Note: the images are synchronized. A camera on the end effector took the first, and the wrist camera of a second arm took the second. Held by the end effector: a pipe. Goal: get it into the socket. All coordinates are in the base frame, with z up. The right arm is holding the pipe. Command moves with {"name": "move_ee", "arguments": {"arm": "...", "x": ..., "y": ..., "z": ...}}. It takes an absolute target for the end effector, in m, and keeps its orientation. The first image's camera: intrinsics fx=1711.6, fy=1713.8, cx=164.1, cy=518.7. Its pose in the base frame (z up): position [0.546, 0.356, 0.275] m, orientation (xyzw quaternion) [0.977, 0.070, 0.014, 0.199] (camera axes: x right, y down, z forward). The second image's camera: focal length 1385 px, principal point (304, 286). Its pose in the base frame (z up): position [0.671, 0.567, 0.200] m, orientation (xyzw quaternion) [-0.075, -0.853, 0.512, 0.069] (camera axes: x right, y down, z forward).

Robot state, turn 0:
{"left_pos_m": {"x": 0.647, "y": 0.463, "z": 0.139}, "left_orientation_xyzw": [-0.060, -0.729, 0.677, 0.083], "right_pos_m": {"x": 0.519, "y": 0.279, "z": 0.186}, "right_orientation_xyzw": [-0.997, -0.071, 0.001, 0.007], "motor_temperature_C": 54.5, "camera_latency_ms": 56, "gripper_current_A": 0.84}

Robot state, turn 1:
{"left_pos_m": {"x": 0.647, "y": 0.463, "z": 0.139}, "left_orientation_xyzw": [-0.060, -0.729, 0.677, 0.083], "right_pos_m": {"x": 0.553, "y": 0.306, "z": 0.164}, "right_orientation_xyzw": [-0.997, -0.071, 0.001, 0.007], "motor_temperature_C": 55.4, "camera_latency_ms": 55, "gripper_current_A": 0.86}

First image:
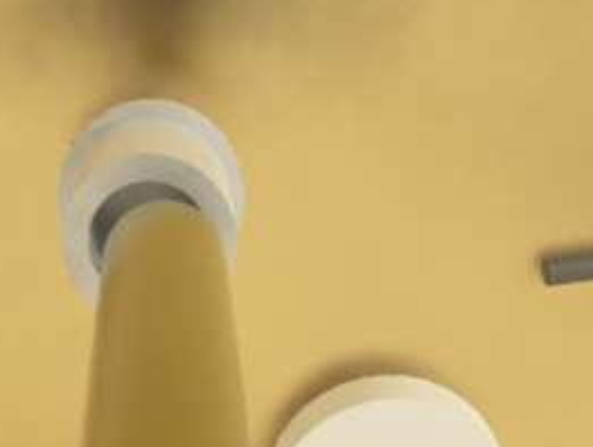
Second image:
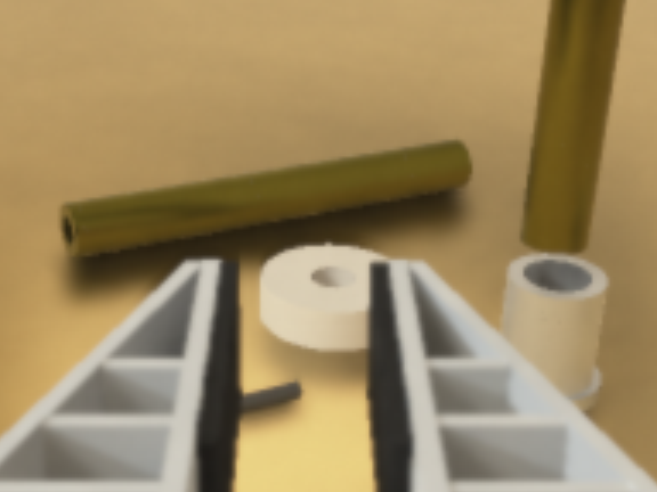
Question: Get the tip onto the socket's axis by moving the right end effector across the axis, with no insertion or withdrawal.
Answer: {"name": "move_ee", "arguments": {"arm": "right", "x": 0.551, "y": 0.306, "z": 0.164}}
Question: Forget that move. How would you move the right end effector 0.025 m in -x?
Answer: {"name": "move_ee", "arguments": {"arm": "right", "x": 0.528, "y": 0.306, "z": 0.164}}
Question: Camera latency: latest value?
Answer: 55 ms
